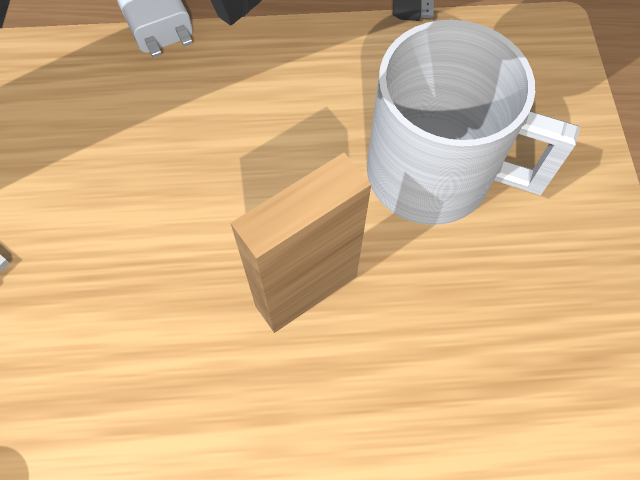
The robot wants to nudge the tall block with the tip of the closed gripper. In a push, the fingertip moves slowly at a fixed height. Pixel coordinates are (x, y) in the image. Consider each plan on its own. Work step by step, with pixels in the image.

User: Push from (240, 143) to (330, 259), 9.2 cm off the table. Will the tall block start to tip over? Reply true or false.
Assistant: Center of mass: (304, 254)
The push is 9.2 cm up, and the edge of the base is 1.0 cm past the center of mass.
Tipping takes table friction over about 0.1, and most tables have more.
Answer: true

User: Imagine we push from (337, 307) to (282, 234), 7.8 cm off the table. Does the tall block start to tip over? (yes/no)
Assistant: Center of mass: (304, 254)
The push is 7.8 cm up, and the edge of the base is 1.0 cm past the center of mass.
Tipping takes table friction over about 0.1, and most tables have more.
Answer: yes
